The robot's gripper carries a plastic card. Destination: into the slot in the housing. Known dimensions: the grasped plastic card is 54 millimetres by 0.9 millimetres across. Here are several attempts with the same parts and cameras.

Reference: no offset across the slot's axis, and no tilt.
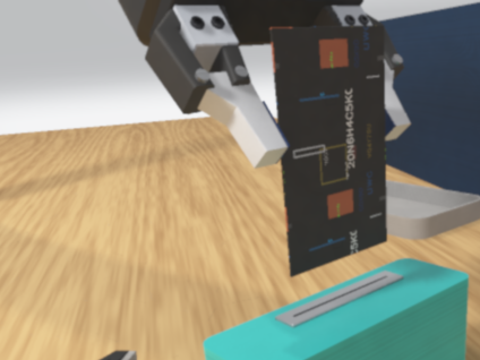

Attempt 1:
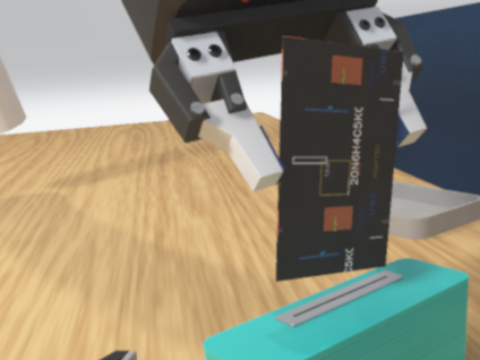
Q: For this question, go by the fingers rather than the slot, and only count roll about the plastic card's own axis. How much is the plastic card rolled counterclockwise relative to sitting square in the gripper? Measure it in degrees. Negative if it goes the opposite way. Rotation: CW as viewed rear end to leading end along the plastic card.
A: 0

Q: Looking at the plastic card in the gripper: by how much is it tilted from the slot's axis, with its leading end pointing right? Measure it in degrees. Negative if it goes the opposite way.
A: -6

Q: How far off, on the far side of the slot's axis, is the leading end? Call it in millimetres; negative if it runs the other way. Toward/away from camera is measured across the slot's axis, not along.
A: -3

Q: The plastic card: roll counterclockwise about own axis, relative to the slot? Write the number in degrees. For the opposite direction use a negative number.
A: -8

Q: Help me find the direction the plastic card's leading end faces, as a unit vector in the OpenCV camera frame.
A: [-0.05, 0.96, 0.28]
